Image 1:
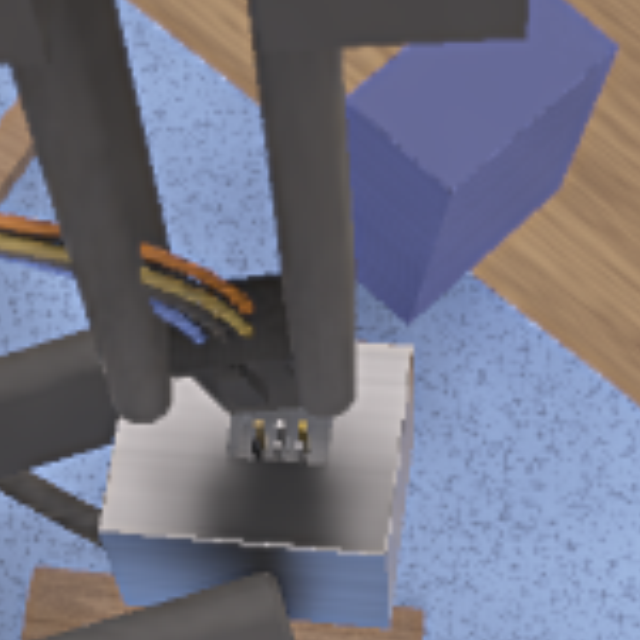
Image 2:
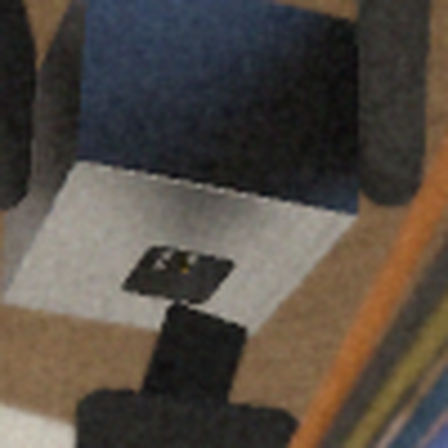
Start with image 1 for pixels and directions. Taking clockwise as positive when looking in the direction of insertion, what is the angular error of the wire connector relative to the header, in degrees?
-7°

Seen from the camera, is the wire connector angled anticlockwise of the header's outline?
Yes

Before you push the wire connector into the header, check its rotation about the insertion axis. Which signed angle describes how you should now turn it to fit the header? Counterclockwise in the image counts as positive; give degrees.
-7°

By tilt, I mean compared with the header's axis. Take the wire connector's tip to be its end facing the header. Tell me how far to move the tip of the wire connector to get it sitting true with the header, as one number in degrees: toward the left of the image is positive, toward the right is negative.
11°

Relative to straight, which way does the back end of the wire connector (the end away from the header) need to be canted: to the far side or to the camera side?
Far side

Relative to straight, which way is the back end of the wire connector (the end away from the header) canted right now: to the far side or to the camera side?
Camera side

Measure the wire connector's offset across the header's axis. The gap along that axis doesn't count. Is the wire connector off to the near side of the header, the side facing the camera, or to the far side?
far
